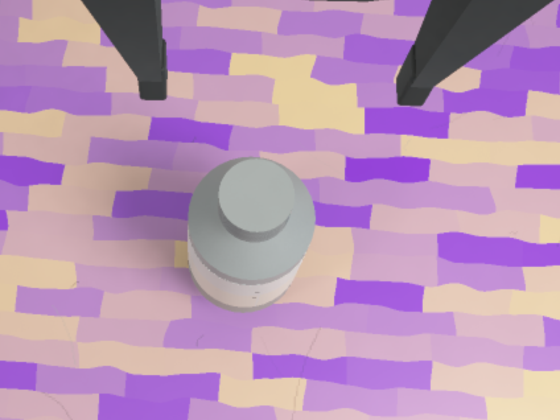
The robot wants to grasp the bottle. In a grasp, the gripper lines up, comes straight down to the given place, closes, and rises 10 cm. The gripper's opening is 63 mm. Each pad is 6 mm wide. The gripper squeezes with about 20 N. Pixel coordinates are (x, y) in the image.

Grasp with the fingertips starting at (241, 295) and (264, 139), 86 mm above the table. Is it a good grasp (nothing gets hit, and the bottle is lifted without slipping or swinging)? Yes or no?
Yes
